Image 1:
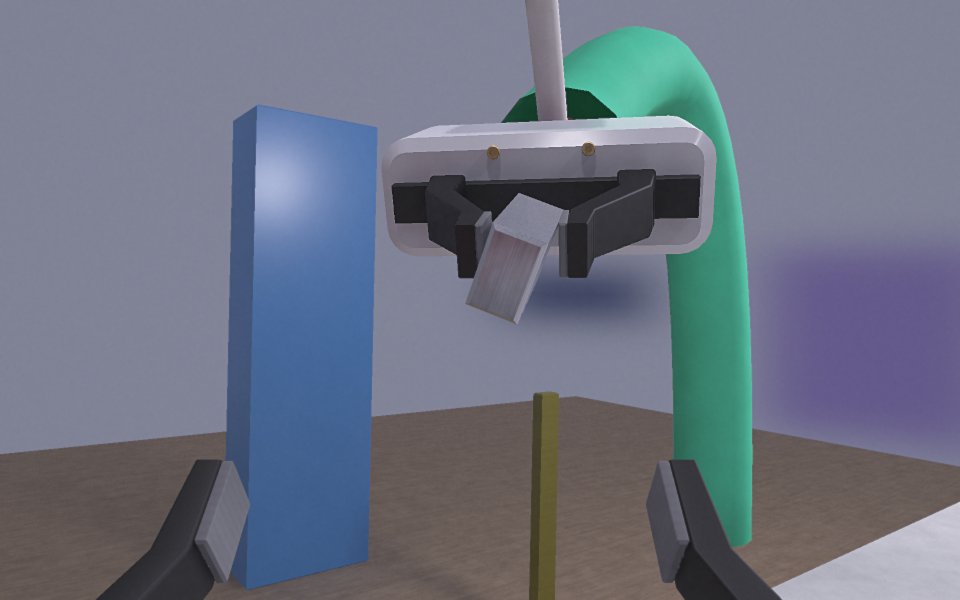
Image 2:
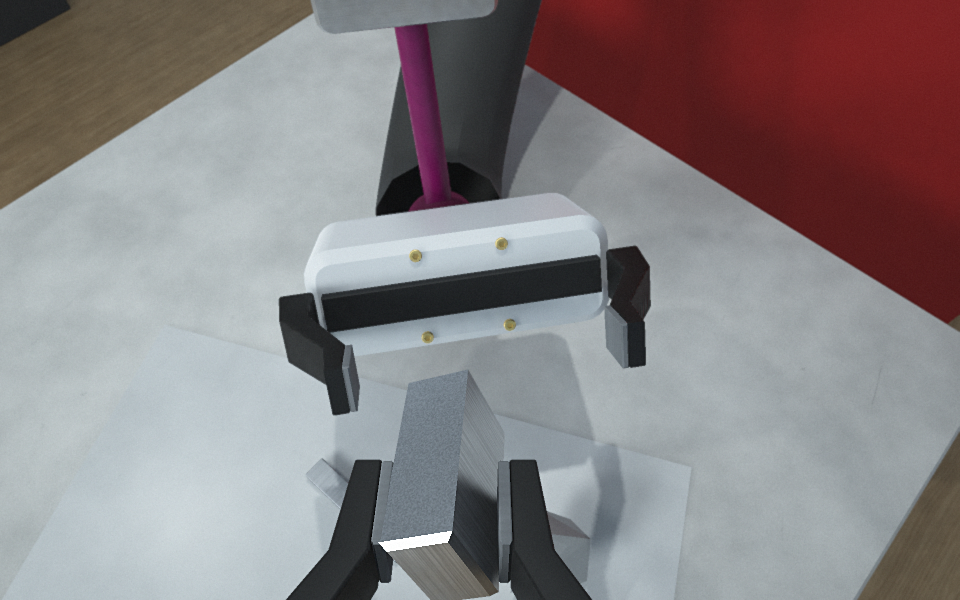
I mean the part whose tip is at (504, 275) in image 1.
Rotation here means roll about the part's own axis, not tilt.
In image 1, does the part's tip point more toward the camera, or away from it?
Toward

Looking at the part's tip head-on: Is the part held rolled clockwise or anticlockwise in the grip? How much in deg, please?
Clockwise, 22°
